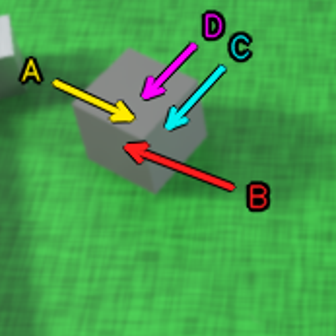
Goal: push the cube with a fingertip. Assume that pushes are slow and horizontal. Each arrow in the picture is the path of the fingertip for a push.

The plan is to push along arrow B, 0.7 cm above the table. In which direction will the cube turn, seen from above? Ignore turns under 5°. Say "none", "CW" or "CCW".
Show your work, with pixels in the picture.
The push goes from (231, 187) to (128, 147).
In the picture, it goes mostly left.
The center of mass is at (141, 120). Projected to the push's height, it's at (146, 138).
The push's line passes below the center of mass.
Pushing left, below the center of mass, turns it clockwise.
Answer: CW
